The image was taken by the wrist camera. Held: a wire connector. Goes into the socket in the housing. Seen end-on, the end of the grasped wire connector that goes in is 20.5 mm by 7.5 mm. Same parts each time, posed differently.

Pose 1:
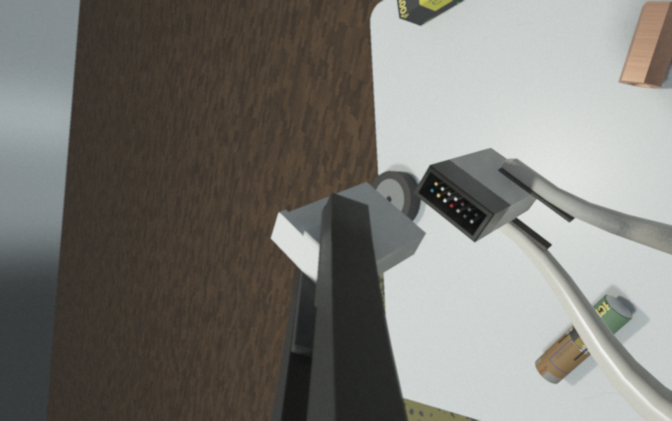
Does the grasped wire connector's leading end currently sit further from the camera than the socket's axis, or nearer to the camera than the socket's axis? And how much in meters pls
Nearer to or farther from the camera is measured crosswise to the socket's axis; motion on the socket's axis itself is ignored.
0.0016 m further

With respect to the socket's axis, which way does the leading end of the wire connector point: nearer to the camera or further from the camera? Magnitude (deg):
6.5 degrees nearer

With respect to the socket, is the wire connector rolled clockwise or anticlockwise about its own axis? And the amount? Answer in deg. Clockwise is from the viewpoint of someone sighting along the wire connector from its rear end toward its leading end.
0.0 degrees

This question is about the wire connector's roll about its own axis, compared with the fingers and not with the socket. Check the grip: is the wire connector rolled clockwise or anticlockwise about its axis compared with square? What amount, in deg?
0.1 degrees clockwise

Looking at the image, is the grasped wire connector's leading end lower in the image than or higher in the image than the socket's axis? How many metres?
0.0028 m higher

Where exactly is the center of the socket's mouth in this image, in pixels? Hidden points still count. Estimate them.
[451, 203]

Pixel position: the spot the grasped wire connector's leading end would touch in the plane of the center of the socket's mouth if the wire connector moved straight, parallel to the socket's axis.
[442, 196]

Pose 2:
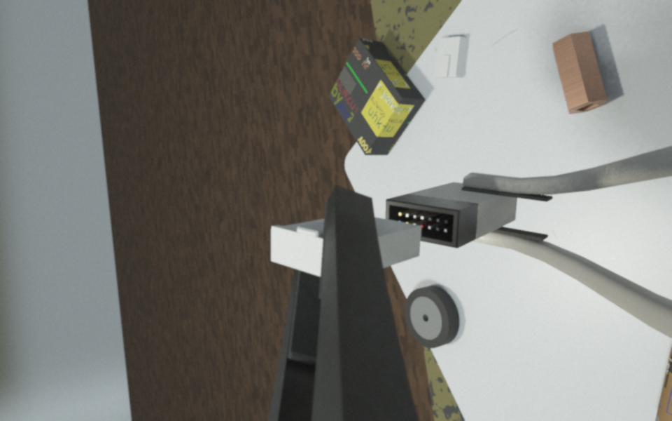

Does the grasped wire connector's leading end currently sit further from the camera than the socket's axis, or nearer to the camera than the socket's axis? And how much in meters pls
0.0018 m nearer

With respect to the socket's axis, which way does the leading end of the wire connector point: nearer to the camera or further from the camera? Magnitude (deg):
1.5 degrees nearer

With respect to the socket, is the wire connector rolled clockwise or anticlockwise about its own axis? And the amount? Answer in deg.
0.1 degrees anticlockwise

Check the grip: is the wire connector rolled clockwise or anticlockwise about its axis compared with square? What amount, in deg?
30.7 degrees anticlockwise

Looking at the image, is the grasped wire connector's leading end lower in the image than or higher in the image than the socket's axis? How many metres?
0.0003 m higher

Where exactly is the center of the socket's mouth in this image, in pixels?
[419, 222]

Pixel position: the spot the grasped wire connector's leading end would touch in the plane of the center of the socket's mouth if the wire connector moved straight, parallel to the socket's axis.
[424, 220]

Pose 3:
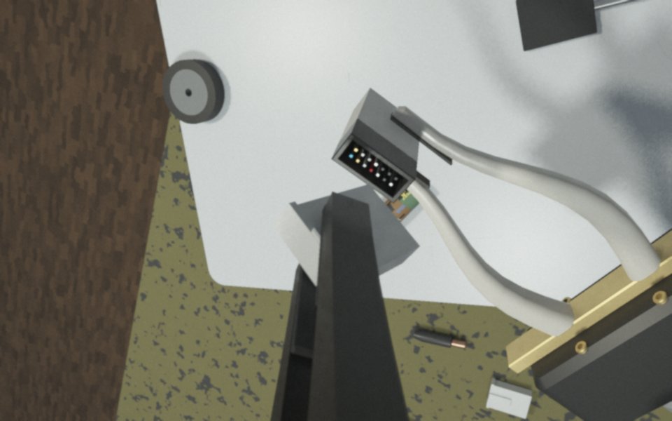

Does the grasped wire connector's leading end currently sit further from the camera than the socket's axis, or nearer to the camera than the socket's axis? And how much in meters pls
0.0010 m further

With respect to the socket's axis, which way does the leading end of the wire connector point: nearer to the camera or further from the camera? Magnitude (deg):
8.4 degrees further

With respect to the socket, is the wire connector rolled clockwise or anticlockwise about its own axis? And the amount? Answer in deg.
0.4 degrees anticlockwise

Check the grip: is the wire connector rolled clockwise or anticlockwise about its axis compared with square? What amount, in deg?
11.7 degrees clockwise

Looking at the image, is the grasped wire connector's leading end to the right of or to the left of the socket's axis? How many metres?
0.0067 m right

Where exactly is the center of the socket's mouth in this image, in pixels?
[373, 169]

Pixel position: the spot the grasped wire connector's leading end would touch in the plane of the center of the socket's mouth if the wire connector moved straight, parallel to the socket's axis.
[394, 177]

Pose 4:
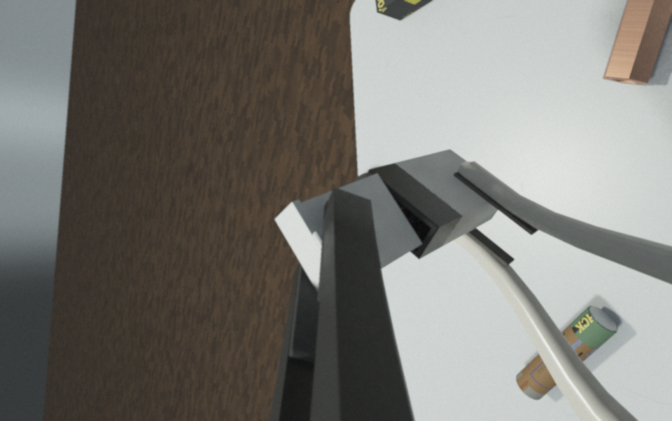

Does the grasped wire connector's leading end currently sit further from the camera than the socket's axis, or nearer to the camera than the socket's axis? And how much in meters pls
0.0001 m nearer

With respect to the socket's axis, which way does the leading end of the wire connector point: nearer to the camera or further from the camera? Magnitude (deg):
5.1 degrees nearer

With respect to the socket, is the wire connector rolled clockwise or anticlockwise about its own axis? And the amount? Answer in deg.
21.9 degrees clockwise

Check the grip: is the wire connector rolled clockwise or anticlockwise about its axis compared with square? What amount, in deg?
21.9 degrees clockwise

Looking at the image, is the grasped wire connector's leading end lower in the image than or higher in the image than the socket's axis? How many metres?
0.0000 m

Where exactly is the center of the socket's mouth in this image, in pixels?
[392, 213]

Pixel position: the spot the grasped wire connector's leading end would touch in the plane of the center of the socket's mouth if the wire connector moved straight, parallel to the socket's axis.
[392, 213]

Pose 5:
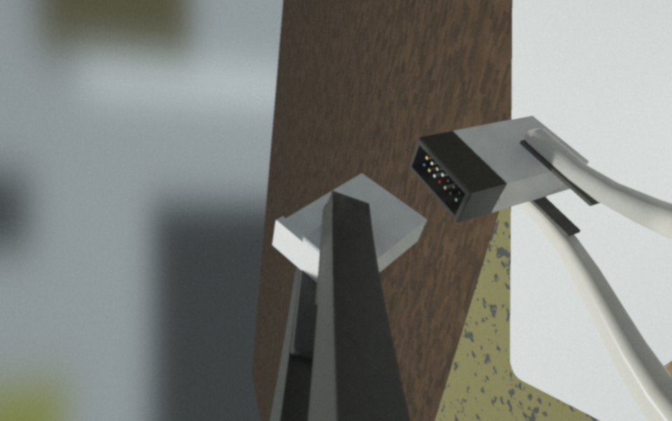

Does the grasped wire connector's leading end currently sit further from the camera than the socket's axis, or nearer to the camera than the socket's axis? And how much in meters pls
0.0032 m nearer

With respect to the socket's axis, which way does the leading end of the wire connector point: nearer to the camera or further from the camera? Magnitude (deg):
13.7 degrees further

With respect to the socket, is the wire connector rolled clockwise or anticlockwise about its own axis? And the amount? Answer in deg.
0.0 degrees

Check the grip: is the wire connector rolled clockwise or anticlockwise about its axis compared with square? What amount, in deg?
2.9 degrees anticlockwise

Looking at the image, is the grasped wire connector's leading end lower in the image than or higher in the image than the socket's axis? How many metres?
0.0038 m lower

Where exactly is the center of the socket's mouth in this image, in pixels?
[436, 179]

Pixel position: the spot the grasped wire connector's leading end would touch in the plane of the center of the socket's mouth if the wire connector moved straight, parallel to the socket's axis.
[447, 191]

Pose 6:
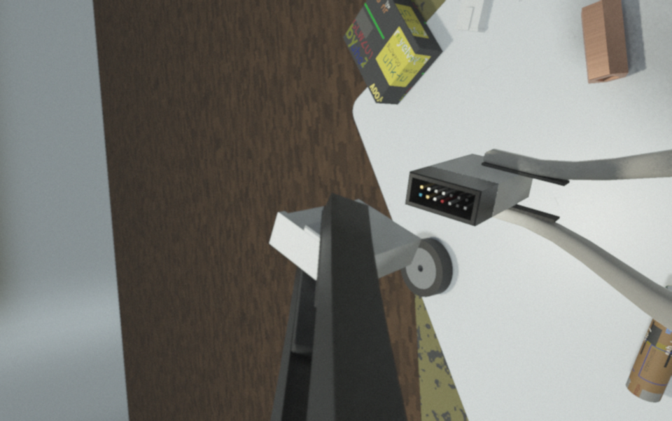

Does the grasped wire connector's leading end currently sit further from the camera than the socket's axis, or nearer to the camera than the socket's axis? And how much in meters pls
0.0016 m further

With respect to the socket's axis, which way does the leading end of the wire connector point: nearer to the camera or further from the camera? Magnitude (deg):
1.8 degrees further

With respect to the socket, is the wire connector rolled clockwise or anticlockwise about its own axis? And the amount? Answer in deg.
12.2 degrees clockwise

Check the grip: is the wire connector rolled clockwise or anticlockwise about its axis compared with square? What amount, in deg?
10.0 degrees anticlockwise

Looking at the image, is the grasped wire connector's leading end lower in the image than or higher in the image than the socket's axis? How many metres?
0.0024 m lower

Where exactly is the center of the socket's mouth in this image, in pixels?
[440, 198]

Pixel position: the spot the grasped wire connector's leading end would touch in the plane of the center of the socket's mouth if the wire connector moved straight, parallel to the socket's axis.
[439, 207]

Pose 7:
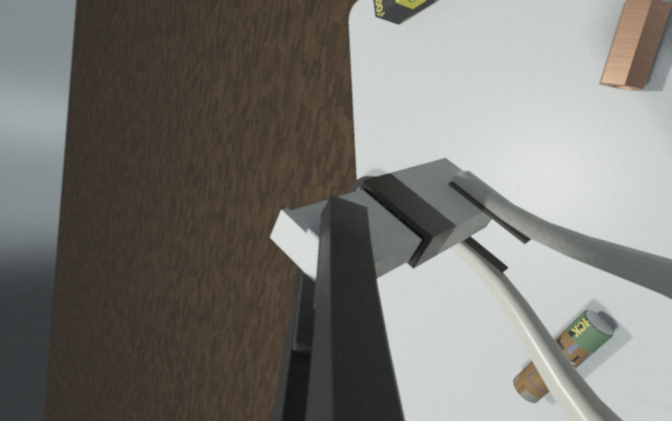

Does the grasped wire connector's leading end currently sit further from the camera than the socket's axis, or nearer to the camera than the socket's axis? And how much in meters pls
0.0000 m

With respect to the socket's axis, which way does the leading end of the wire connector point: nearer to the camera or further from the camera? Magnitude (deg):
0.0 degrees

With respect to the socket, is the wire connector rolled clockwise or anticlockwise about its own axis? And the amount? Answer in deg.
0.0 degrees

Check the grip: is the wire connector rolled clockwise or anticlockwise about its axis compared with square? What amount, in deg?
0.0 degrees

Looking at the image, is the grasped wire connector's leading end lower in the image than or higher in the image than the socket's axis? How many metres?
0.0000 m

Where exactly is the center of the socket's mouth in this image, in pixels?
[387, 223]

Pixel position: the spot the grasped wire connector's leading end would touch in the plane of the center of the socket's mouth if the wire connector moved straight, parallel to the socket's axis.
[387, 223]

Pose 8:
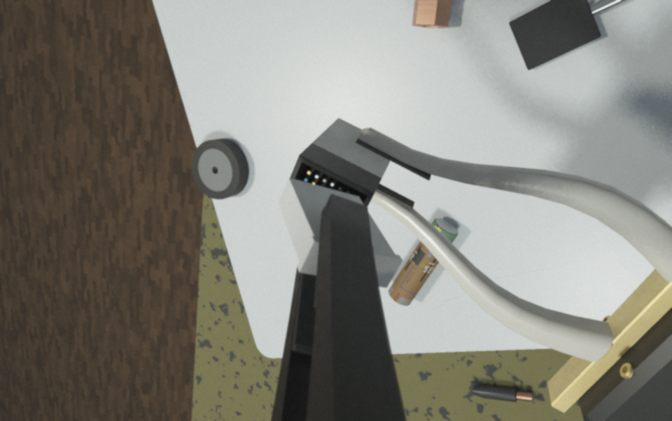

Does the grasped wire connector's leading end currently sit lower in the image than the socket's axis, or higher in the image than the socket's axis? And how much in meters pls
0.0019 m higher

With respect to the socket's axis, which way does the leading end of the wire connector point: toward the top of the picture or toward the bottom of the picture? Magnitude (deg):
8.0 degrees up

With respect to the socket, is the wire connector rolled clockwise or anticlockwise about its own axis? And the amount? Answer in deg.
1.3 degrees clockwise

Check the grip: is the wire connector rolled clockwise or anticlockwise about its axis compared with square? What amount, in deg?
4.2 degrees clockwise

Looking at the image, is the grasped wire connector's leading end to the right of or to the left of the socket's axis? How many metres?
0.0003 m right

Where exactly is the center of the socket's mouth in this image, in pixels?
[329, 190]

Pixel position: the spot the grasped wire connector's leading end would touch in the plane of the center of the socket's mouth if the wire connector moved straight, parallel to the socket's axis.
[330, 183]
